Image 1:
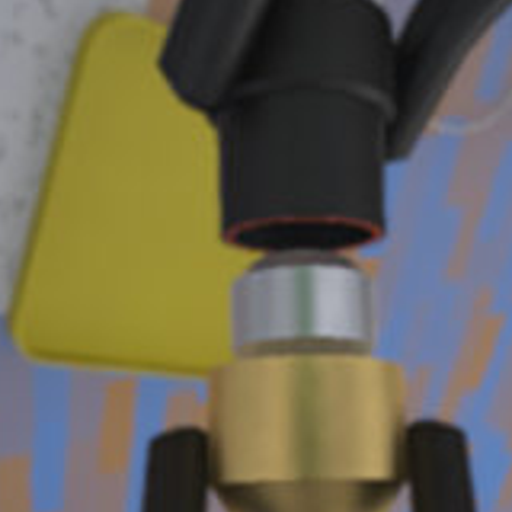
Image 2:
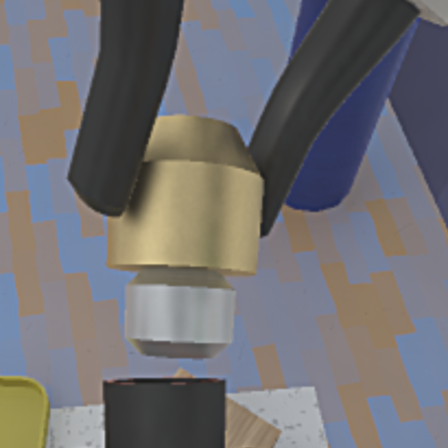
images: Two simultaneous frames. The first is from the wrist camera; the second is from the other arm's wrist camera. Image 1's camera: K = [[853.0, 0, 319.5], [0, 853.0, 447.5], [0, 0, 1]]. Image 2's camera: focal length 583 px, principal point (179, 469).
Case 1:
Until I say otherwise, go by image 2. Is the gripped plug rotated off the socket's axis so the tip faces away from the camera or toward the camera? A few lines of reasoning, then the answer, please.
If it were straight, the gripped plug would be seen about 89° from end-on
It's seen about 86° from end-on
Its rear end leans 89 - 86 = 3° toward the camera, so its tip points away from the camera
Answer: away
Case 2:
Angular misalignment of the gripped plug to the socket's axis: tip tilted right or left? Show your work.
Tip at (177, 355)
30 mm back along its center line: (186, 166)
If it were straight, that would be at (175, 169)
The difference has a component of 10.5 px right
At about 6.14 px/mm, that's 10.5 / 6.14 = 1.7 mm
Its rear end leans asin(1.7 / 30) = 3° that way, so its tip points left
Answer: left
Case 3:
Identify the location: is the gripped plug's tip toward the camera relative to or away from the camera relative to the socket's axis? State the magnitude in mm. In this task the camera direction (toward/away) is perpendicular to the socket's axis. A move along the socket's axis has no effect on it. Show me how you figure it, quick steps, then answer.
Image 2: tip at (177, 355), socket at (164, 380)
Image 1: tip at (302, 265), socket at (303, 237)
Let g be the gap along the axis, d the offset away from image 2's camera, and s the offset to the right in image 2
s ≈ 2.4 mm
In image 2 it looks 4.3 mm out along the axis: 1.0 g + 0.05 d = 4.3
In image 1 it looks -0.2 mm across the axis (right is positive): -0.66 d - 0.75 s = -0.2
Solving: g = 4.4 mm, d = -2.4 mm
Answer: toward, 2.4 mm
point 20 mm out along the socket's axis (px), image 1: (307, 387)
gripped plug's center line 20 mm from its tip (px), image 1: (306, 419)
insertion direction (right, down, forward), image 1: [-0.03, -1.00, -0.01]
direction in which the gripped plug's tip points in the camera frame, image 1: [-0.03, -1.00, 0.07]
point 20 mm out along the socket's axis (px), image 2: (162, 263)
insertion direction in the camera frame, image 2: [0.01, 0.98, 0.20]
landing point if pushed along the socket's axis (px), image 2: (177, 381)
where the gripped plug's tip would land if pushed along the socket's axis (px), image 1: (301, 231)
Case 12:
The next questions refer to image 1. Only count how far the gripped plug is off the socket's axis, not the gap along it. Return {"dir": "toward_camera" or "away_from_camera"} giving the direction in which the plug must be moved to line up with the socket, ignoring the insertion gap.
{"dir": "away_from_camera"}
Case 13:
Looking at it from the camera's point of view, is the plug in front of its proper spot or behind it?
front
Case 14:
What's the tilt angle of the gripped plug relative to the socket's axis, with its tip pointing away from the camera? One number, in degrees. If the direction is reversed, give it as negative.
5
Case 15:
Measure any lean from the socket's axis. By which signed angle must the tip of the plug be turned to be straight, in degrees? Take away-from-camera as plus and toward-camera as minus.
-5°
